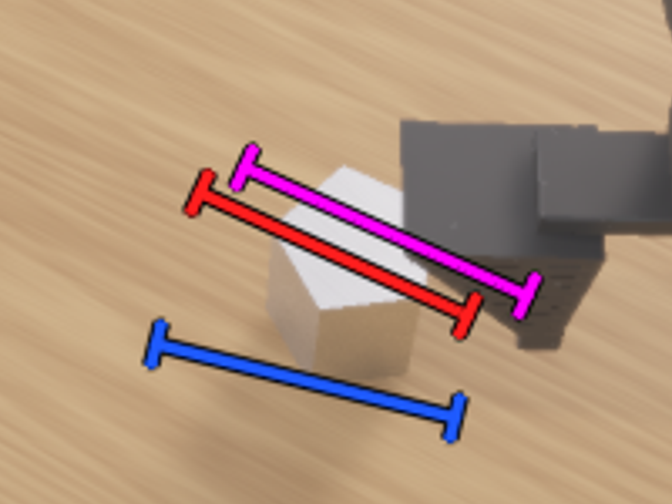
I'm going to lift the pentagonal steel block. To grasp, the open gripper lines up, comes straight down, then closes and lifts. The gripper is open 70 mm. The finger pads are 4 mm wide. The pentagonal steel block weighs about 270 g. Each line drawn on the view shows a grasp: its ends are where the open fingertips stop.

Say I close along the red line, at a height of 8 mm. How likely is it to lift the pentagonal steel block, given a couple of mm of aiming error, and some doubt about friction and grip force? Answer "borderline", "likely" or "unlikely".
likely
